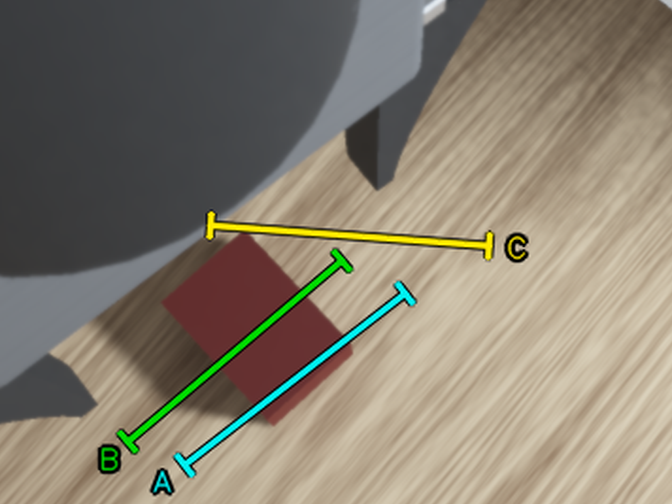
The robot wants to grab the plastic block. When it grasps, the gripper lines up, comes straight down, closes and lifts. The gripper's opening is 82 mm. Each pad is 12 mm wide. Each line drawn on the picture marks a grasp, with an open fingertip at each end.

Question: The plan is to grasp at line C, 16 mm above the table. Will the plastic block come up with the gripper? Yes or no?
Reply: No
